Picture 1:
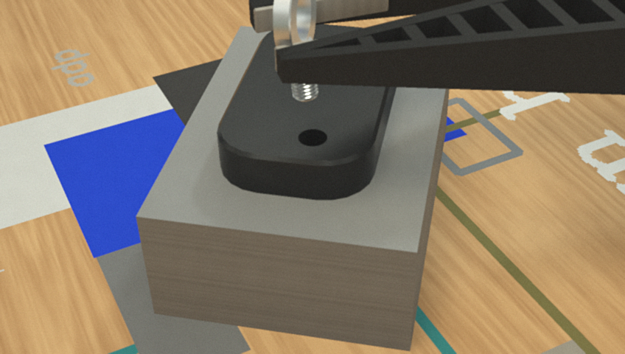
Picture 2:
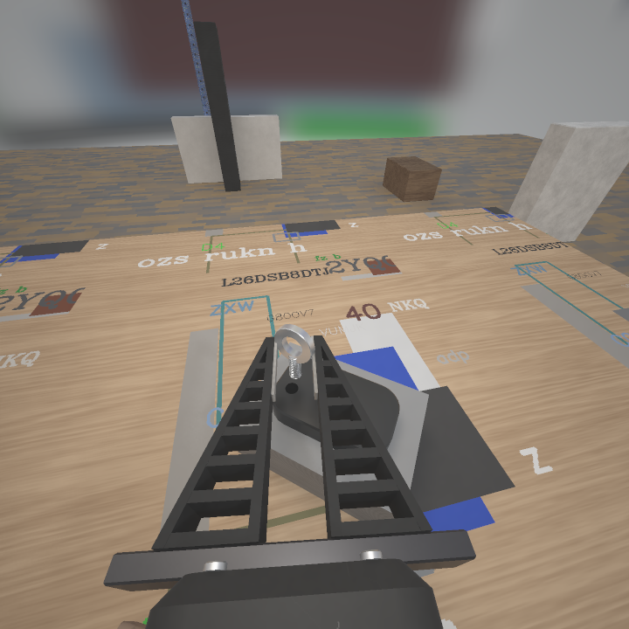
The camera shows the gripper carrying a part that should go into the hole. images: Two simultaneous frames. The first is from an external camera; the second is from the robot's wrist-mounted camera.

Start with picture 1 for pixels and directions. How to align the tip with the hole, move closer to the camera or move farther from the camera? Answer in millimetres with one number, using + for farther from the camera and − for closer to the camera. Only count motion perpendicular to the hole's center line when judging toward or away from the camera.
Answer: -2.0
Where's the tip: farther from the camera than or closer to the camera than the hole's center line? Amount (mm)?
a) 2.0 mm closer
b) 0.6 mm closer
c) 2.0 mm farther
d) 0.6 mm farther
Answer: c
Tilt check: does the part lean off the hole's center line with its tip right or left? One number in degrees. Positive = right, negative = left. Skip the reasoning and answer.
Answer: 4
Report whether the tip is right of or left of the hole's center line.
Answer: left
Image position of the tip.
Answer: (305, 94)
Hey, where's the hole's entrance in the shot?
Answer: (312, 137)
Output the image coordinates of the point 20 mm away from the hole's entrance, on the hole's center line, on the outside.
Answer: (310, 62)
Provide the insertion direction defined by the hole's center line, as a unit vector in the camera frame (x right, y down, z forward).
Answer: [0.02, 0.78, 0.62]
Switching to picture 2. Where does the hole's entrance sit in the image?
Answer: (291, 388)
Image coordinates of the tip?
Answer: (295, 374)
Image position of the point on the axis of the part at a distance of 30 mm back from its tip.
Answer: (293, 328)
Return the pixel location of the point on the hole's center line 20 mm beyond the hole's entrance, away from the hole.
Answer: (290, 363)
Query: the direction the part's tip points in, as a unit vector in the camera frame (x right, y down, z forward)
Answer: [0.00, 0.80, 0.60]
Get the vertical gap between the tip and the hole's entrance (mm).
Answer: 10.5 mm
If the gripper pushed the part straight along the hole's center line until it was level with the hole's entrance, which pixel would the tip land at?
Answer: (296, 387)
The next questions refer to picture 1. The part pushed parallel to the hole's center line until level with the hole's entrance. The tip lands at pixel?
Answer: (306, 132)
